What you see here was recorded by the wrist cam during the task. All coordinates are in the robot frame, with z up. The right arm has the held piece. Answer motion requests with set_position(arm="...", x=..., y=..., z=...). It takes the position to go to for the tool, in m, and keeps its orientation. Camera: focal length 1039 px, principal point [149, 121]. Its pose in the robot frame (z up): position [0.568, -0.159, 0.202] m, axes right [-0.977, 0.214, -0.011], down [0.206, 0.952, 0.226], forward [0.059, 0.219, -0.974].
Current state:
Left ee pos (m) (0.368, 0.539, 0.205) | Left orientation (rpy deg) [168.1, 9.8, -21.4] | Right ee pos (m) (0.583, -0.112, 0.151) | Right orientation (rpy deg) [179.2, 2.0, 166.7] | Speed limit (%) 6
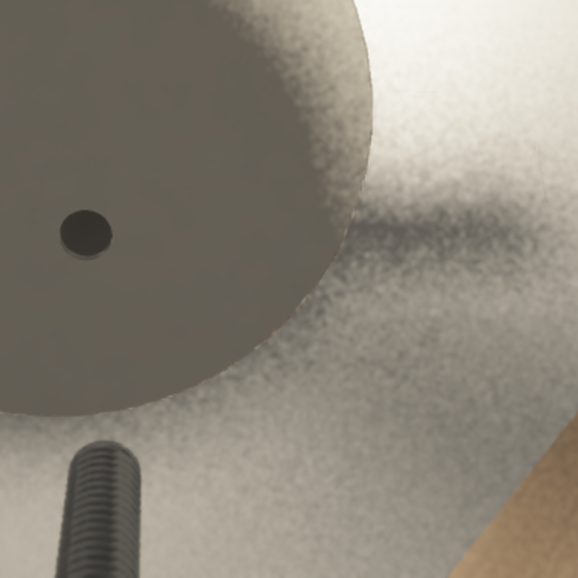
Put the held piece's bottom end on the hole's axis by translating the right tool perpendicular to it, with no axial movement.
set_position(arm="right", x=0.587, y=-0.117, z=0.151)
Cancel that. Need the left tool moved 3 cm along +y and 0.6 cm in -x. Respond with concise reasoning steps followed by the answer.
Now at (0.368, 0.539, 0.205)
Move by (-0.006, 0.030, 0.000)
x: 0.368 - 0.006 = 0.362
y: 0.539 + 0.030 = 0.569
z: 0.205 + 0.000 = 0.205
Answer: set_position(arm="left", x=0.362, y=0.569, z=0.205)
